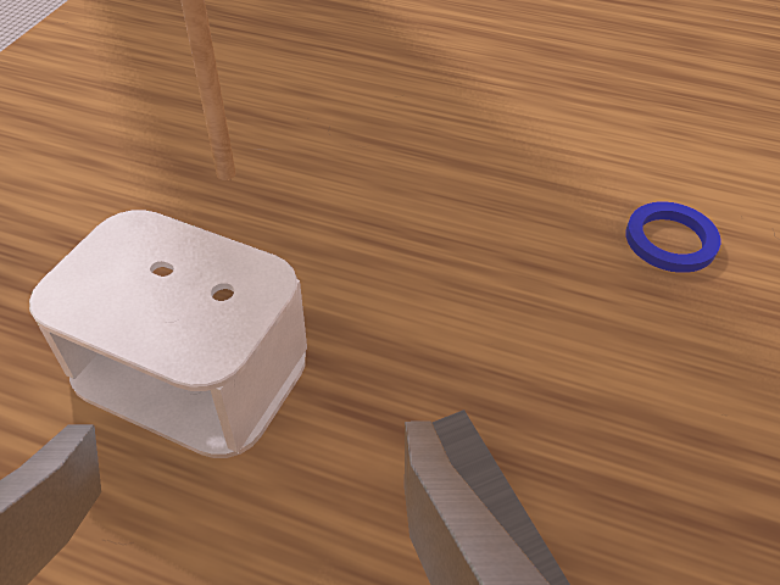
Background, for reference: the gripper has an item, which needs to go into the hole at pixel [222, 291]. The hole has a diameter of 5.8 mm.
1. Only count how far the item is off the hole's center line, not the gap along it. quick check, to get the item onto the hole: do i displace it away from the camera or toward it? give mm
toward the camera, 37.9 mm

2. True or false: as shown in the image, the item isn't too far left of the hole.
True

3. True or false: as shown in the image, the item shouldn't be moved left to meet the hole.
False

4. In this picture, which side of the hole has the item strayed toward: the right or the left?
It has strayed toward the right.
